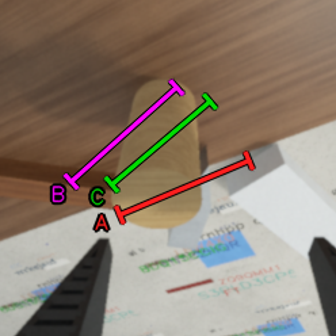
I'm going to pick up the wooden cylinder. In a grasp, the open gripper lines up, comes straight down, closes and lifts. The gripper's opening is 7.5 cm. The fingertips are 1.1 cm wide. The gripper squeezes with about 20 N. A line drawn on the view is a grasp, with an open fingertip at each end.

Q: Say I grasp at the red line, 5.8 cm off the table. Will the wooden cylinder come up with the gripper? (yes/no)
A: yes
